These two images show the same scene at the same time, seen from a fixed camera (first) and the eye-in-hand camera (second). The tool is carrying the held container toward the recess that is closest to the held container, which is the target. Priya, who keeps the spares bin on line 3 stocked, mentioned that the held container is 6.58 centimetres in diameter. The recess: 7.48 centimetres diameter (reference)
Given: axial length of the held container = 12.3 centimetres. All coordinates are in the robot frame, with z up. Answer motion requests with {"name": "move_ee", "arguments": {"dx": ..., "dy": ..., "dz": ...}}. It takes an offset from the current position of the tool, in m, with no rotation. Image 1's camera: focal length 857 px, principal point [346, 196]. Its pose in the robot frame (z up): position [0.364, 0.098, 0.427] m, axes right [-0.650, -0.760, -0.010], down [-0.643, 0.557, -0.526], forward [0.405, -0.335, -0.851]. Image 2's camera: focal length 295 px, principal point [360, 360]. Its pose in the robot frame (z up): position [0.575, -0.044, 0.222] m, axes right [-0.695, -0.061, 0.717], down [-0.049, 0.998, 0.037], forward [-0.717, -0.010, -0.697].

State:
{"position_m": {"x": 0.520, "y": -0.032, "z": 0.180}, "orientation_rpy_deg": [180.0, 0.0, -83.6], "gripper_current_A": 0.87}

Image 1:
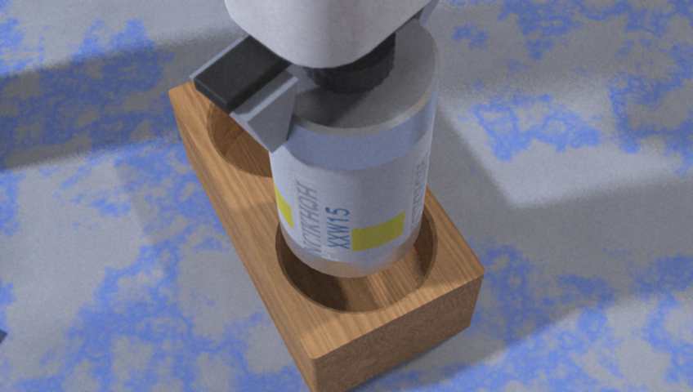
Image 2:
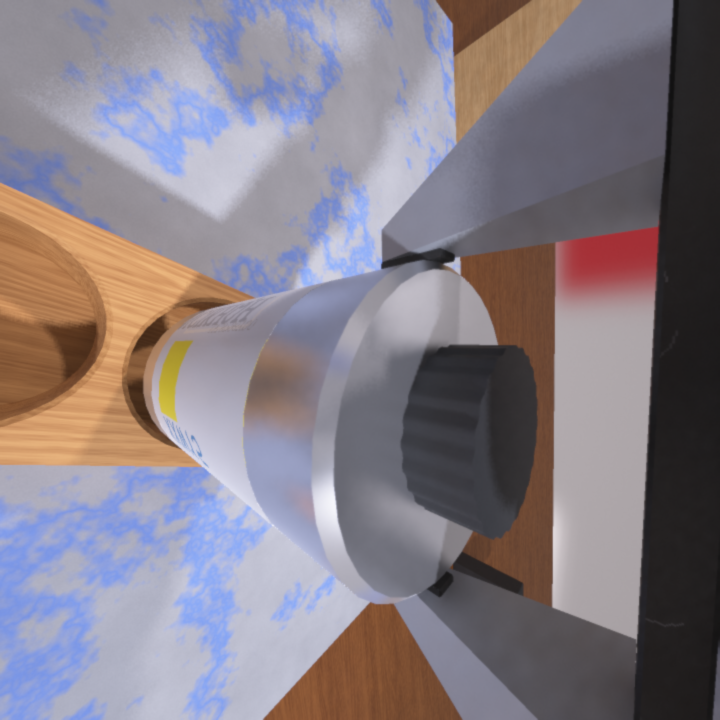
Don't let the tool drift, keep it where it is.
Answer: {"name": "move_ee", "arguments": {"dx": 0.000, "dy": 0.000, "dz": 0.000}}

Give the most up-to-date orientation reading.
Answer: [180.0, 0.0, -83.6]

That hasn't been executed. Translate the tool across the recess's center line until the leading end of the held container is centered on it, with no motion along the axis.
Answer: {"name": "move_ee", "arguments": {"dx": -0.003, "dy": -0.001, "dz": 0.000}}
